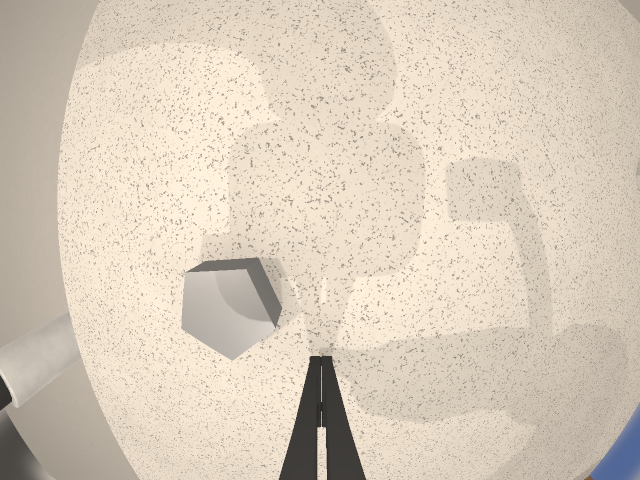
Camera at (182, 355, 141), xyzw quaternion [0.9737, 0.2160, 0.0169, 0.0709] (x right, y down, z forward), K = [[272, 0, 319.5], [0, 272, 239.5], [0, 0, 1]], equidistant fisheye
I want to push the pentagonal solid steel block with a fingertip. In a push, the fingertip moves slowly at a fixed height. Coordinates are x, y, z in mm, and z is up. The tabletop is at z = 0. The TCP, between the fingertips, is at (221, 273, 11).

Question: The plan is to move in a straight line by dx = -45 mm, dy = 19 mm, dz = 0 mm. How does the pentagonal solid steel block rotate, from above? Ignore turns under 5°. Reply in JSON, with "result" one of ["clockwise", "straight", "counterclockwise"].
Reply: {"result": "counterclockwise"}
